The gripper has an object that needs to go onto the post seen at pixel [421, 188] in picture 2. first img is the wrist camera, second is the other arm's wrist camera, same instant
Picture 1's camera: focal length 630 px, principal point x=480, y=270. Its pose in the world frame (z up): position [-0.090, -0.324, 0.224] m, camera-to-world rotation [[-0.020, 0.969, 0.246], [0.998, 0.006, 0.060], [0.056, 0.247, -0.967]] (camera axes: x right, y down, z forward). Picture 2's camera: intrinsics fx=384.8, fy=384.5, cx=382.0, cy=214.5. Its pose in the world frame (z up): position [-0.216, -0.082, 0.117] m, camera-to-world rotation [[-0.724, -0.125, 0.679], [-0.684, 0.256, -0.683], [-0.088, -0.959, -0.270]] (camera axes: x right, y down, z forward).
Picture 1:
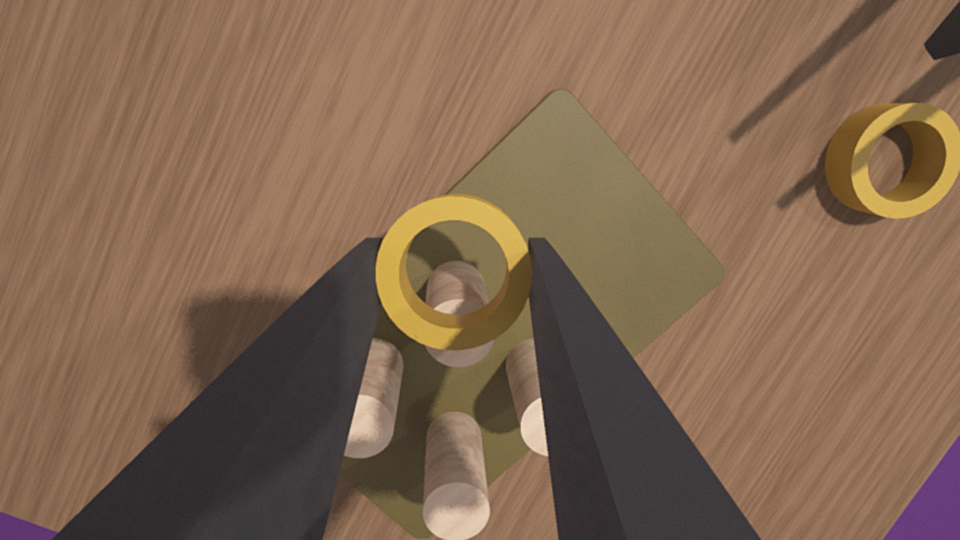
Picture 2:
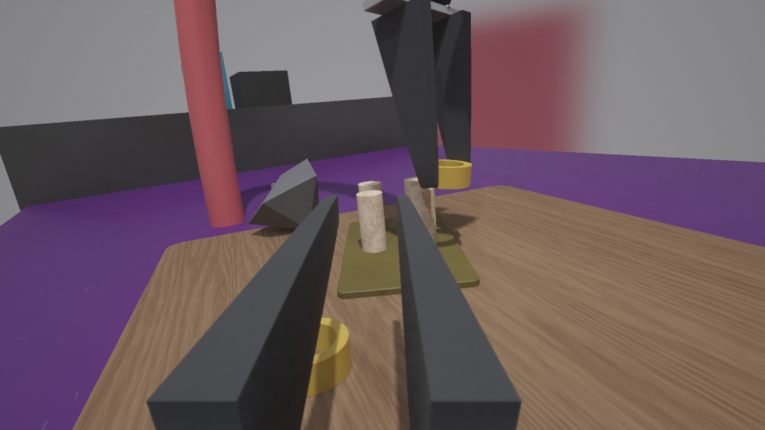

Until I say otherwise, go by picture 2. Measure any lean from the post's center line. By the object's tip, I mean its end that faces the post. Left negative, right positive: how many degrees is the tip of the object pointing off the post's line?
-6.0°

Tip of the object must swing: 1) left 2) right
2

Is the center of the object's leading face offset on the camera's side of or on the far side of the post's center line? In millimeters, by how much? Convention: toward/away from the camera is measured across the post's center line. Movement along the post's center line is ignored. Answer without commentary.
12 mm to the camera's side

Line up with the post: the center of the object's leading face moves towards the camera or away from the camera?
Away

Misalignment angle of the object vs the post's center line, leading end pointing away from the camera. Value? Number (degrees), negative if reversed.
0.3
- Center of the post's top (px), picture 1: x=459, y=333
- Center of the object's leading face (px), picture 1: x=456, y=265
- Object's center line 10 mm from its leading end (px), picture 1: x=454, y=271
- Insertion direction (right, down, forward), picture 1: [-0.06, -0.25, 0.97]
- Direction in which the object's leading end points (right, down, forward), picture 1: [0.00, -0.16, 0.99]
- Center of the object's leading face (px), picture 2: x=444, y=183
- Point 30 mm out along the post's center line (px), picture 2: x=418, y=150
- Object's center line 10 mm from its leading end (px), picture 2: x=444, y=170
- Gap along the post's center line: 5 mm
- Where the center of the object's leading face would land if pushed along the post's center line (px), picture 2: x=444, y=190
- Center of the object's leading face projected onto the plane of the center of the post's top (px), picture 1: x=455, y=260
